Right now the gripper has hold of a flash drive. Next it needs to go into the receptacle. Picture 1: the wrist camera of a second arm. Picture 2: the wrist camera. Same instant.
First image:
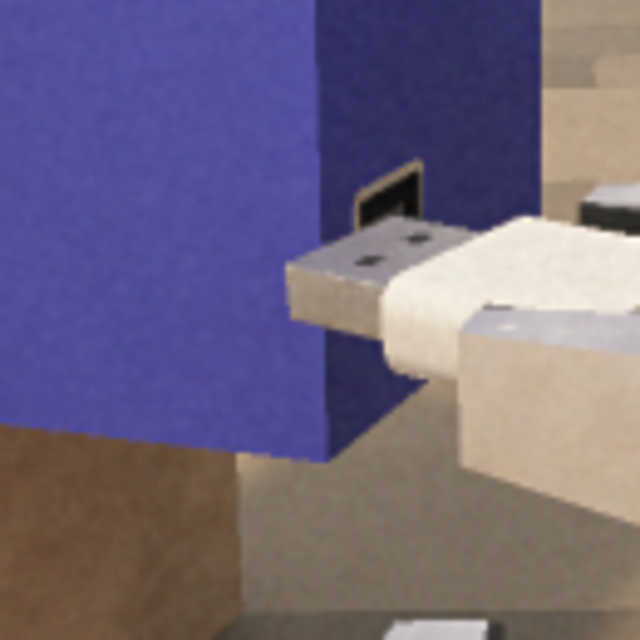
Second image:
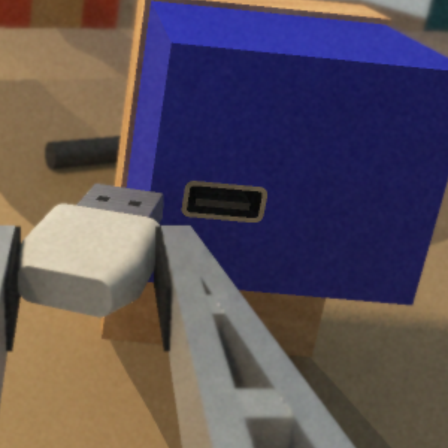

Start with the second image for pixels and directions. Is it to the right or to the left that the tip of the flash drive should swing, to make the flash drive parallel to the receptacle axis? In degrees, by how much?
Left, 18°
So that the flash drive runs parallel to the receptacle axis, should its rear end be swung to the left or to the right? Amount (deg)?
Right, 18°
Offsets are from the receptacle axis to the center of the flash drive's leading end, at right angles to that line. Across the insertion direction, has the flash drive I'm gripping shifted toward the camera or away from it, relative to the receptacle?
It has shifted toward the camera.
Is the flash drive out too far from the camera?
No
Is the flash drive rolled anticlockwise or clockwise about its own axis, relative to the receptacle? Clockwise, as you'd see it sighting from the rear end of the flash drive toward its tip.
Anticlockwise
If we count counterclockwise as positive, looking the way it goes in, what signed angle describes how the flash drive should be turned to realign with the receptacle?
-6°
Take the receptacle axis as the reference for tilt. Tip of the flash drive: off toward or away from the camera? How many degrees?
Away, 9°
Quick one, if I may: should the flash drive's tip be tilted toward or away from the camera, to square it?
Toward
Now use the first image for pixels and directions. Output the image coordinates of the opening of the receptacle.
(389, 214)
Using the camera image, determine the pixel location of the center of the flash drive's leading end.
(342, 266)
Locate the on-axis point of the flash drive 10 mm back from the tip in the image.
(440, 287)
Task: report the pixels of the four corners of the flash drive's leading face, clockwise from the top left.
(281, 263), (394, 214), (400, 268), (289, 320)
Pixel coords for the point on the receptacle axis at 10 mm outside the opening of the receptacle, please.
(501, 224)
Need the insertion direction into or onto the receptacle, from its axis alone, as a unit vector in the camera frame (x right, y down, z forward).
[-0.96, -0.07, 0.26]
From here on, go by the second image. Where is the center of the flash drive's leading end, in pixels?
(128, 200)
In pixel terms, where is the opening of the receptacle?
(224, 201)
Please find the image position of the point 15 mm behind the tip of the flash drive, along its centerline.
(100, 240)
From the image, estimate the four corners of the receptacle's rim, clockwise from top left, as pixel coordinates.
(190, 185), (263, 191), (257, 218), (186, 211)
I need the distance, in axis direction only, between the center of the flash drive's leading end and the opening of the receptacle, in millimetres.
4 mm
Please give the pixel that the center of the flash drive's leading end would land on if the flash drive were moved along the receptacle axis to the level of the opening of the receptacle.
(127, 190)
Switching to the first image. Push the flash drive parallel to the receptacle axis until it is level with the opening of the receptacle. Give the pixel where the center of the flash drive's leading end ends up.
(298, 262)
